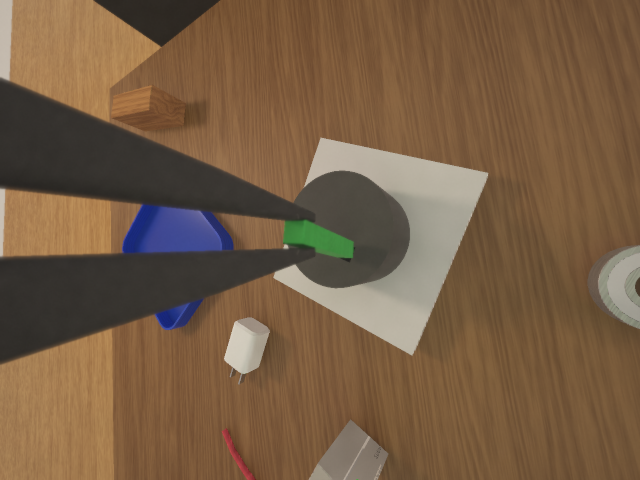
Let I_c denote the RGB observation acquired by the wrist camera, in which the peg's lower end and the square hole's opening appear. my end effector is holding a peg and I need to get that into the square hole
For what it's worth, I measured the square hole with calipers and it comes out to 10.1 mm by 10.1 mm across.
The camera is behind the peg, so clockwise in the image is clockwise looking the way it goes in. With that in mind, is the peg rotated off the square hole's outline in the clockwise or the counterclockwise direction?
It's rotated off in the counterclockwise direction.

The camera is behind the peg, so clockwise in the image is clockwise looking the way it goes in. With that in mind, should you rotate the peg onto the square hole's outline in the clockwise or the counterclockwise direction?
Rotate it in the clockwise direction.

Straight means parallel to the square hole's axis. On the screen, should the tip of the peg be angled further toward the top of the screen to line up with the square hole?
Yes

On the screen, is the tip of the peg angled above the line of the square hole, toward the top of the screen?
No

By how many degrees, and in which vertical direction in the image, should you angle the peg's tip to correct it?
5° up

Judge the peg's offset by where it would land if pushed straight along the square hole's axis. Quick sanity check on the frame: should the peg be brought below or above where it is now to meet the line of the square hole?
Below

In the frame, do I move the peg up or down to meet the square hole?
down

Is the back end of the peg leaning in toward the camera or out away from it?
toward

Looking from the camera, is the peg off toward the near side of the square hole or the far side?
Near side
